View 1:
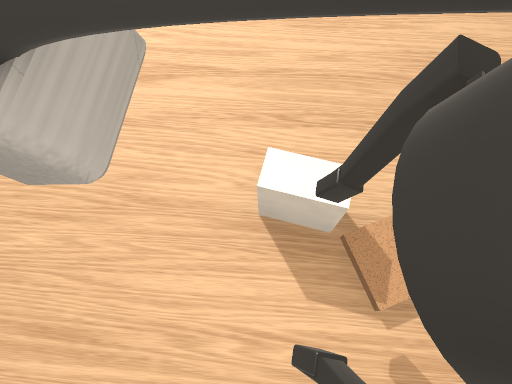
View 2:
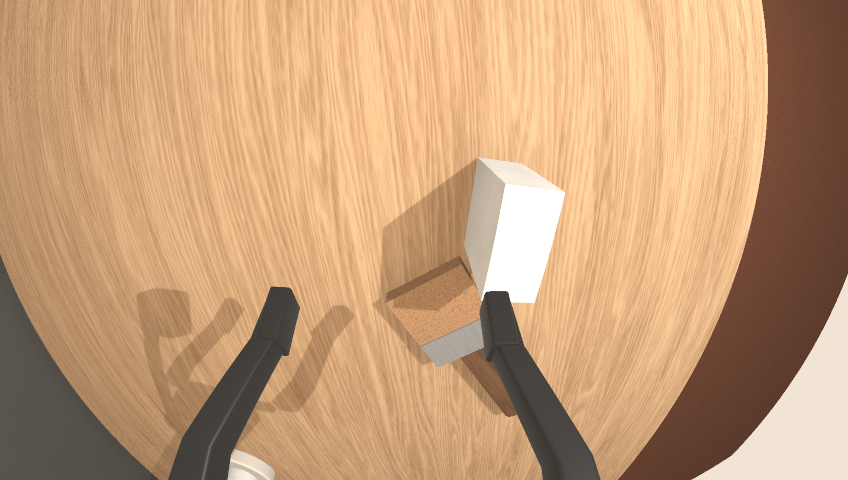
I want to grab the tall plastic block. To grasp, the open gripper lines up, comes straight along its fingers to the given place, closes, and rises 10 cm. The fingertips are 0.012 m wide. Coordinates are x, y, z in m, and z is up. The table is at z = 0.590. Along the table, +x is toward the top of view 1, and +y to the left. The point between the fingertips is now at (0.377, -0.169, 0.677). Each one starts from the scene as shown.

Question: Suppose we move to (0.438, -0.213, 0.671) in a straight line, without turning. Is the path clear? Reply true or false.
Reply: true

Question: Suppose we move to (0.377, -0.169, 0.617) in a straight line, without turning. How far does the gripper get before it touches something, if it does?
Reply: About 0.022 m

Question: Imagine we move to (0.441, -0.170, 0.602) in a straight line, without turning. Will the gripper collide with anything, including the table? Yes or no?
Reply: Yes

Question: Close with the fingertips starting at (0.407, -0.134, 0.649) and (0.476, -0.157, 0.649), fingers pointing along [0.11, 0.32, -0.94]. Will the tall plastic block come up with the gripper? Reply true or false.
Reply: true

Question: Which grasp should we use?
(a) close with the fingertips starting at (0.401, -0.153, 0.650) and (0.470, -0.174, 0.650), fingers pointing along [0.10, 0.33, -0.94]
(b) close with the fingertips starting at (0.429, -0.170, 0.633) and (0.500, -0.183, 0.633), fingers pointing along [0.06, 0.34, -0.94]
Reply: (a)

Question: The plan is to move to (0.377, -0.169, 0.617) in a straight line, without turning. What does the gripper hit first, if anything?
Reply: The tall plastic block

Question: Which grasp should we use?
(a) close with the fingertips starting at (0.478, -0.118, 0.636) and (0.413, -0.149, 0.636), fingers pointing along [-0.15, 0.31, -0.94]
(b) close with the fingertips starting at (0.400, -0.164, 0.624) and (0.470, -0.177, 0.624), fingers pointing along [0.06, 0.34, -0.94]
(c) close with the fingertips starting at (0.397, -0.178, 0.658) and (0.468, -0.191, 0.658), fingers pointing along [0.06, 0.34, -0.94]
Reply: (b)

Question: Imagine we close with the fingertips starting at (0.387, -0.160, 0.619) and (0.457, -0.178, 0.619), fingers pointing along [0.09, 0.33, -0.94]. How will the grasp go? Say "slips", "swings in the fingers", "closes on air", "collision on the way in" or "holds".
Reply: holds

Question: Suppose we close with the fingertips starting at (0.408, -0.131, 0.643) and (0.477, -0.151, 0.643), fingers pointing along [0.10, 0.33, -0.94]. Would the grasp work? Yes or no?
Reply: Yes

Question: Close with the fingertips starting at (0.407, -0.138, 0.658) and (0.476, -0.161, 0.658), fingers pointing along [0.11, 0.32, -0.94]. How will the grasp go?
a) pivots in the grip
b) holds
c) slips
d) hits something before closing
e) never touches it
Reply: e
